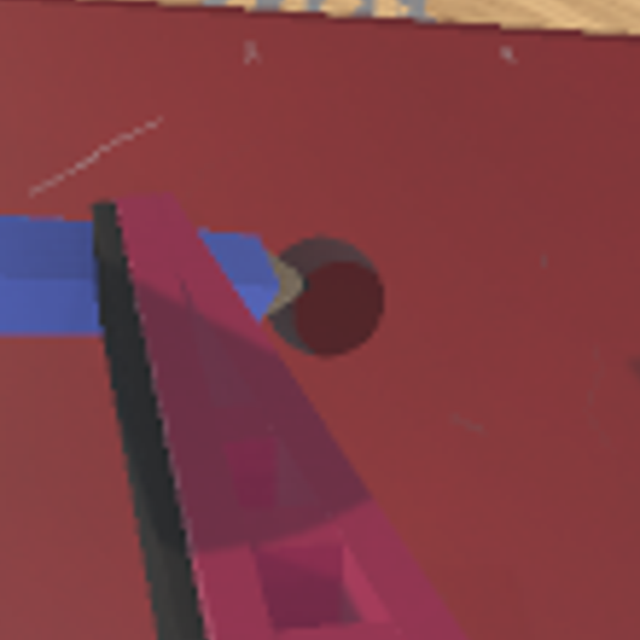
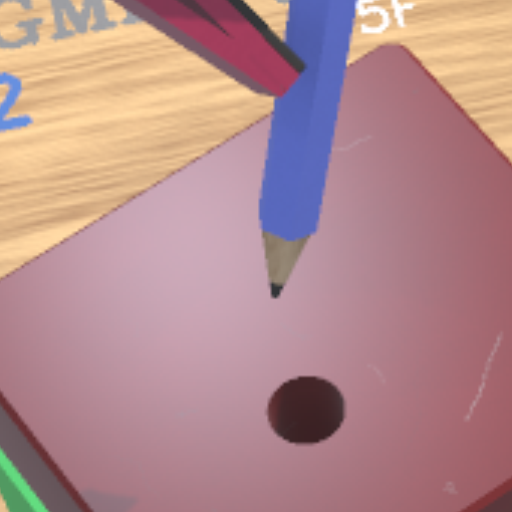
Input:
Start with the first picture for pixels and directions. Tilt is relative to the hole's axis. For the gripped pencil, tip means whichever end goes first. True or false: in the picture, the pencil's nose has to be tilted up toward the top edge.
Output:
False
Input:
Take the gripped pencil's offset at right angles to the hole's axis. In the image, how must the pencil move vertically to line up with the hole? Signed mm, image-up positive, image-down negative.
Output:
+0.8 mm
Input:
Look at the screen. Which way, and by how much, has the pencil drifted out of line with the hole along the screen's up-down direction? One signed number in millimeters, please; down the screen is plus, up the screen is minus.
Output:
+0.8 mm
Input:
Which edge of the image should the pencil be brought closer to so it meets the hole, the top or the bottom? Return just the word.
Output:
top
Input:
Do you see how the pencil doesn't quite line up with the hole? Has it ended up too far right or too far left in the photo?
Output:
It's ended up too far right.
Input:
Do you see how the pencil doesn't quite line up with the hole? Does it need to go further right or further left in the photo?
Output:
It needs to go further left.
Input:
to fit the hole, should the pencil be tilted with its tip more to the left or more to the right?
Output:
left
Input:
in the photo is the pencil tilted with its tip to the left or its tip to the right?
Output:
right
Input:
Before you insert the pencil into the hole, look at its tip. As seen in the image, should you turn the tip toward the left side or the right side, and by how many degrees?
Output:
The left side, 20 degrees
